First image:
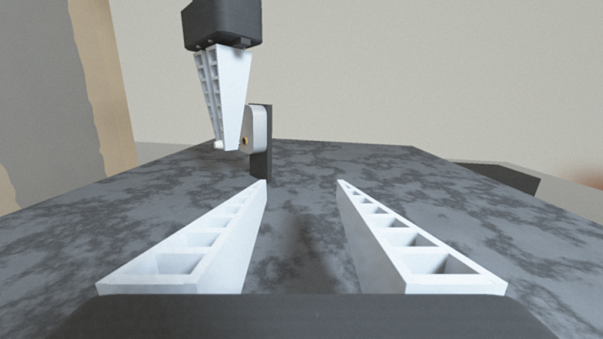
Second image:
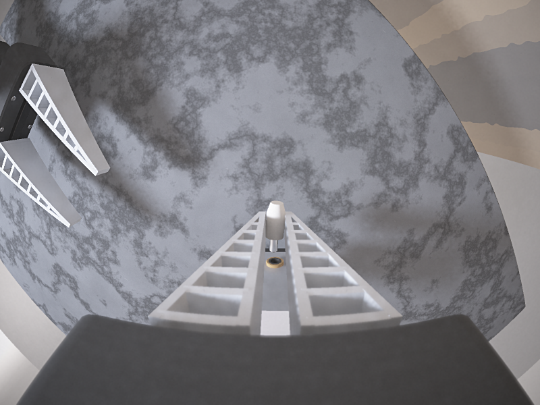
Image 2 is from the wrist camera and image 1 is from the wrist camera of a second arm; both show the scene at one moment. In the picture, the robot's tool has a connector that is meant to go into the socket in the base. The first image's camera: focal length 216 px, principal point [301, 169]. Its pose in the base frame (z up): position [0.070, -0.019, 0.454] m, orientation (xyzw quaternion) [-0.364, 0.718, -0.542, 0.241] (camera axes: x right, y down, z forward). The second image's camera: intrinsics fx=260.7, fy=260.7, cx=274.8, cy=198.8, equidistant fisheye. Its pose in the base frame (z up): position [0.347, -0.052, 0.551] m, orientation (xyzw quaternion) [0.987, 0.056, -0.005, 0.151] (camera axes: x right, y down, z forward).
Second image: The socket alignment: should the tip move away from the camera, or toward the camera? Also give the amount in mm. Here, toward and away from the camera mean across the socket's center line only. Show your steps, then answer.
The second image: tip at [273, 250], socket at [274, 260]
The first image: tip at [240, 143], socket at [243, 141]
Let g be the gap along the axis, d the offset away from the second image's camera, and s the offset to the right in the second image
s ≈ -1.1 mm
In the second image it looks 6.8 mm out along the axis: 0.86 g + 0.51 d = 6.8
In the first image it looks 2.0 mm across the axis (down is positive): 0.99 d - 0.17 s = 2.0
Solving: g = 6.8 mm, d = 1.8 mm
Final answer: toward, 1.8 mm
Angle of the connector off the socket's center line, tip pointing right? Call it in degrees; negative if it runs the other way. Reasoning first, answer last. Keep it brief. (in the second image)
Tip at [273, 250]
30 mm back along its center line: [276, 208]
If it were straight, that would be at [273, 208]
The difference has a component of 3.4 px right
At about 1.59 px/mm, that's 3.4 / 1.59 = 2.1 mm
Its tail end leans asin(2.1 / 30) = 4° that way, so its tip points left
Final answer: -4
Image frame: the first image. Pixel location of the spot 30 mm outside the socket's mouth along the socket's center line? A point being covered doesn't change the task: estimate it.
[223, 143]
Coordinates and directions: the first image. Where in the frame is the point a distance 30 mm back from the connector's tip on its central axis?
[218, 145]
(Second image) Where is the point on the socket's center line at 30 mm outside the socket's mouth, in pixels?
[274, 219]
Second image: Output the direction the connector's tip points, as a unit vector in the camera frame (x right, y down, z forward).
[-0.07, 0.95, 0.30]
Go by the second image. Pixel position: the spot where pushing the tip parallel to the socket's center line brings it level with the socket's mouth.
[273, 259]
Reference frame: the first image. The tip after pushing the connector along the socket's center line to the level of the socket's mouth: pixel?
[244, 142]
